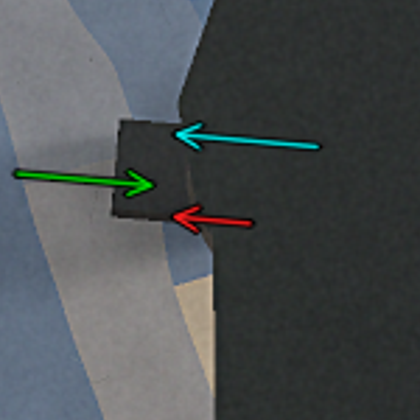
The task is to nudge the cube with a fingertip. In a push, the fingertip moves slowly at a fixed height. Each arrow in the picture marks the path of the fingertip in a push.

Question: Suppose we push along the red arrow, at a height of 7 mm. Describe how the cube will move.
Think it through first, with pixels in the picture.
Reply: The push goes from (250, 223) to (175, 217).
In the picture, it goes mostly left.
The center of mass is at (158, 173).
The push's line passes below the center of mass.
Pushing left, below the center of mass, turns it clockwise.
Answer: It slides, and turns clockwise by about 25° (seen from above).
